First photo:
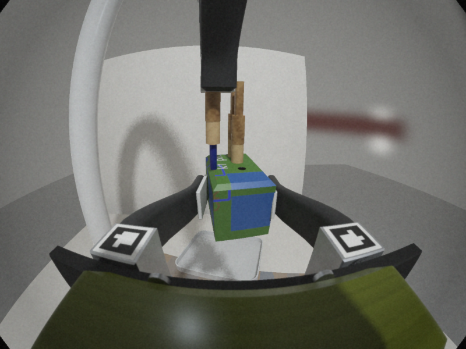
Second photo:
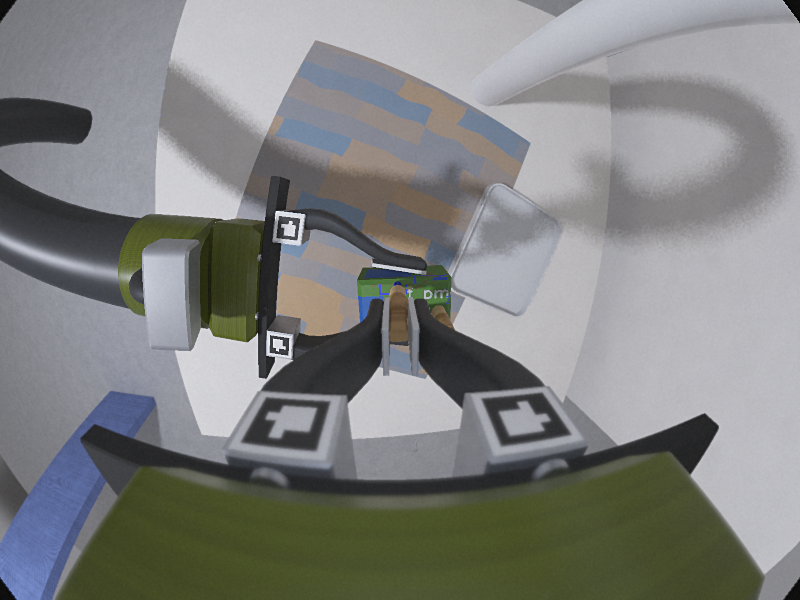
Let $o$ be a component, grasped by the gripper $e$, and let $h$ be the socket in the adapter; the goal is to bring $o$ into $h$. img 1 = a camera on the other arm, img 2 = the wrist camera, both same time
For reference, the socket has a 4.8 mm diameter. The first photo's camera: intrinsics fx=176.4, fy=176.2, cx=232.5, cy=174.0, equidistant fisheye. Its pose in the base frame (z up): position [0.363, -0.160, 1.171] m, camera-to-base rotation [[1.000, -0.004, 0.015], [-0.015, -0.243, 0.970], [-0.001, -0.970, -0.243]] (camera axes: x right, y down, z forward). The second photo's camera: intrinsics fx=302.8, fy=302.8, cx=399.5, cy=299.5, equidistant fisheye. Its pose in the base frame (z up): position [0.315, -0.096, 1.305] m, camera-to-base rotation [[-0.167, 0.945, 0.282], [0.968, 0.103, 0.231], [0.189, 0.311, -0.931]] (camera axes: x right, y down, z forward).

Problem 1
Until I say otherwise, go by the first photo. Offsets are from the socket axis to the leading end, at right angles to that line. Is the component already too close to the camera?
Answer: Yes
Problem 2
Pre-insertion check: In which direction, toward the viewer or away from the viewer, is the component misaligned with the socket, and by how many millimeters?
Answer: Toward the viewer, 1.3 mm
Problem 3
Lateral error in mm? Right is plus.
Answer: -16.5 mm
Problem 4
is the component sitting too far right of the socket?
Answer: no
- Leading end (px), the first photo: (213, 168)
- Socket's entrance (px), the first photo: (241, 168)
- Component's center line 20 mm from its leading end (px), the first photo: (212, 134)
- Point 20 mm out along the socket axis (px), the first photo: (243, 134)
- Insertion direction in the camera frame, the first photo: [-0.02, 0.92, 0.40]
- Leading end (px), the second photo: (397, 284)
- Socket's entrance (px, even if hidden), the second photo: (395, 313)
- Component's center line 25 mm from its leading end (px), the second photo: (397, 298)
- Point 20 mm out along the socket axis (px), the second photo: (395, 327)
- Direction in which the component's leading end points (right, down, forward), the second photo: [-0.01, -0.30, 0.95]
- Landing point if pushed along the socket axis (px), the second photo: (397, 284)
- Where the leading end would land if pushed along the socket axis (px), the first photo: (213, 169)
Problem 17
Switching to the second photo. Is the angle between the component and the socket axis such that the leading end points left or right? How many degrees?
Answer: Right, 1 degree
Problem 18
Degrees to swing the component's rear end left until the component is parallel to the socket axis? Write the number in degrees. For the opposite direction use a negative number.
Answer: -1
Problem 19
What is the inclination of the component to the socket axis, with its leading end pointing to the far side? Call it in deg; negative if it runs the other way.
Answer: 0
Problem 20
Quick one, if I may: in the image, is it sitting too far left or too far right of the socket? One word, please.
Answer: right
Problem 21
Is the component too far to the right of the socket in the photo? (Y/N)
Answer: Y
